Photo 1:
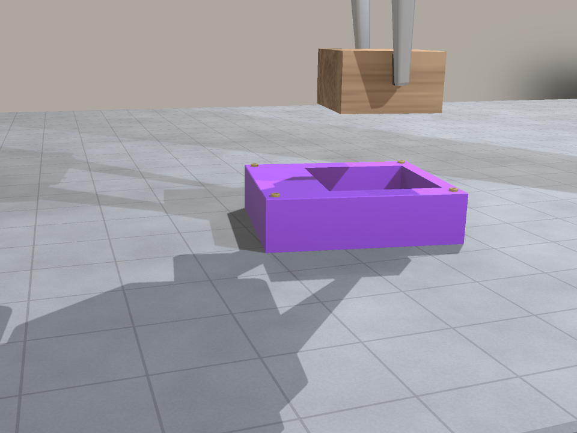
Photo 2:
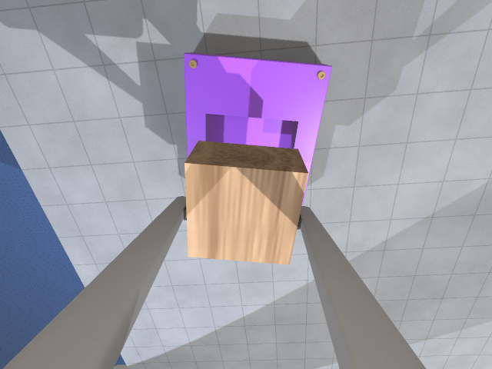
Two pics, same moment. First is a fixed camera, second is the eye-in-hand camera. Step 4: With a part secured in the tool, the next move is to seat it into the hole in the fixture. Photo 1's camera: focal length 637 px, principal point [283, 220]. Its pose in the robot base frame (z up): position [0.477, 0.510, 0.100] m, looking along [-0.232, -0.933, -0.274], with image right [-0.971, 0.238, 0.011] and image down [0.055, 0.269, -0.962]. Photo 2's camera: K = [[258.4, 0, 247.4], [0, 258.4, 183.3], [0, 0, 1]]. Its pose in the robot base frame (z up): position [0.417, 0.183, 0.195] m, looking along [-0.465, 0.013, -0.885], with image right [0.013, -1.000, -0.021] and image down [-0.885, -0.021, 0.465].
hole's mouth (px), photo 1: [368, 177]
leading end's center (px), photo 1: [375, 107]
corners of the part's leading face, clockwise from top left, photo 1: [316, 103], [404, 102], [441, 113], [340, 114]
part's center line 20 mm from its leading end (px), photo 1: [377, 69]
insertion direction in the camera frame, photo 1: [-0.01, 0.96, 0.27]
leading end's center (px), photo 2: [244, 188]
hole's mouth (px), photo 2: [248, 160]
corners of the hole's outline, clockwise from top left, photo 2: [205, 113], [298, 121], [285, 200], [205, 194]
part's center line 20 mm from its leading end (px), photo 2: [243, 207]
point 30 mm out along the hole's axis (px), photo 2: [247, 179]
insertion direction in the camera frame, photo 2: [0.02, -0.46, 0.89]
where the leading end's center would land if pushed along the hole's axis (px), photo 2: [246, 162]
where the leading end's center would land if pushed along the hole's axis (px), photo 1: [372, 177]
